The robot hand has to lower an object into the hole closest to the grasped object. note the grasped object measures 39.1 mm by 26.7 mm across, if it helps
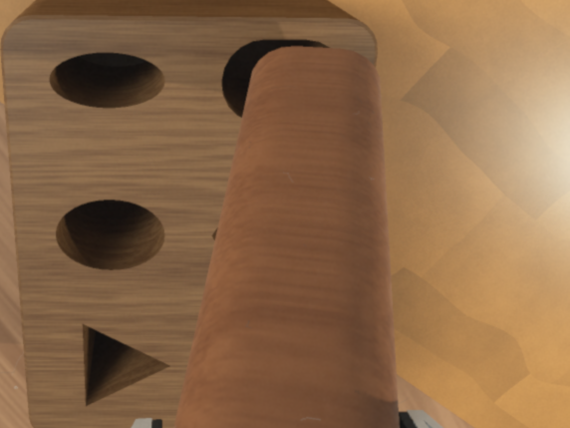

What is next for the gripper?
Swing the object's tail end 13 deg to the right and 16 deg toward the top of the picture, pivoting on its leading end. Turn it 2 deg clockwise, as seen from its tail end. Shift the object 7 mm to the left and 3 mm toward the bottom of the picture. Then guide it straight in.
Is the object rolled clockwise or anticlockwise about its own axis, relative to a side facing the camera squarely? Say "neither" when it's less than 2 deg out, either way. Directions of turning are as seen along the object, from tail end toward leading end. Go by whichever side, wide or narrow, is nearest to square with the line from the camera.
neither
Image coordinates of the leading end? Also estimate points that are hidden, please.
[314, 85]
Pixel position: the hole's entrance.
[283, 82]
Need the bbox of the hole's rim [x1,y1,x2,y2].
[222, 39, 344, 123]
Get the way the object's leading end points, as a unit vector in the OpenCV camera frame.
[0.20, -0.61, 0.76]
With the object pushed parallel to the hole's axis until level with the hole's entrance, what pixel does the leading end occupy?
[304, 73]
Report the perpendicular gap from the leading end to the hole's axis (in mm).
7
